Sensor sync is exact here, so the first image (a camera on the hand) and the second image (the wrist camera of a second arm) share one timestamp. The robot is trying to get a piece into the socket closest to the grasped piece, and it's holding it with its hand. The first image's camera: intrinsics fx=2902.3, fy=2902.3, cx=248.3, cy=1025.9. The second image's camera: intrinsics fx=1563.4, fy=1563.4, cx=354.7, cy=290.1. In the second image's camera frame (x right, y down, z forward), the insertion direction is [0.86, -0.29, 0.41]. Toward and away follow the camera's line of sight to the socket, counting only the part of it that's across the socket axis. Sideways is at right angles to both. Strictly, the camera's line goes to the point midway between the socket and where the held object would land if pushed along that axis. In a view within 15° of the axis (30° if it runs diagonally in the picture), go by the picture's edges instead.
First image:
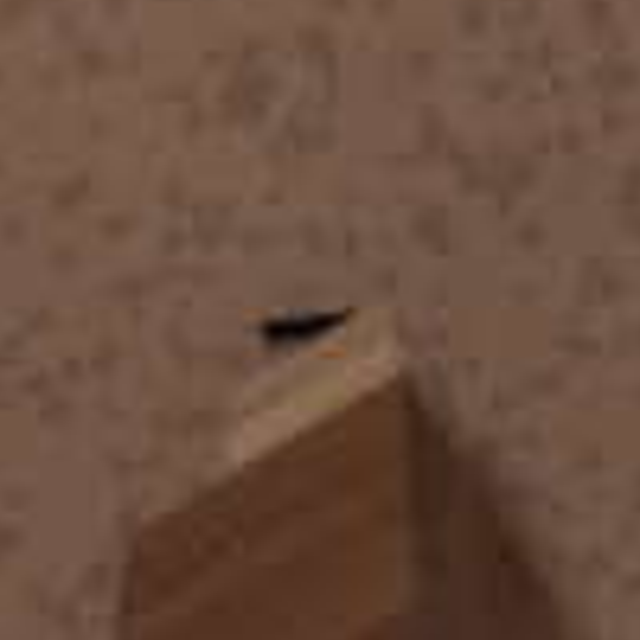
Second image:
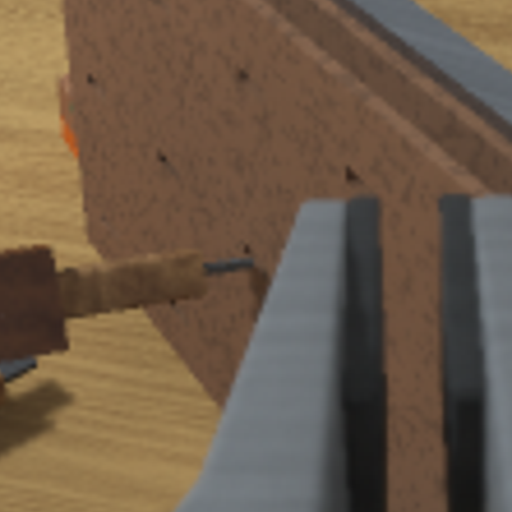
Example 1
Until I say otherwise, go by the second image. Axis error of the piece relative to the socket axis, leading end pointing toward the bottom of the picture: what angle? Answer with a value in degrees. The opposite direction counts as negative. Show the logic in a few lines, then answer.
Leading end at (249,262)
30 mm back along its center line: (65,294)
If it were straight, that would be at (76,316)
The difference has a component of 25.2 px toward the top of the picture
At about 6.43 px/mm, that's 25.2 / 6.43 = 3.9 mm
Its rear end leans asin(3.9 / 30) = 7° that way, so its leading end points toward the bottom of the picture
Answer: 7
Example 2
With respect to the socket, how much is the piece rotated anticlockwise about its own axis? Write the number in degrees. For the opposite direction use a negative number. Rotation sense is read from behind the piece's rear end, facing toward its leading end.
31
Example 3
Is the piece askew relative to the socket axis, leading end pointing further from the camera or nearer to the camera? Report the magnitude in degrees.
9° nearer
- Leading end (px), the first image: (337,337)
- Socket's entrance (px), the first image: (334,332)
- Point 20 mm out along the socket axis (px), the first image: (410,468)
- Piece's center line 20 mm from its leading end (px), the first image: (341,479)
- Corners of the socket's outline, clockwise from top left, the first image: (263,321), (403,305), (403,343), (264,359)
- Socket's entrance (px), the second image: (255,261)
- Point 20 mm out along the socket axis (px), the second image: (142,296)
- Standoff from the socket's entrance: 1.1 mm
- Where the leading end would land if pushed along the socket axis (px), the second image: (255,260)
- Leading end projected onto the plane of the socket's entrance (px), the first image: (334,330)
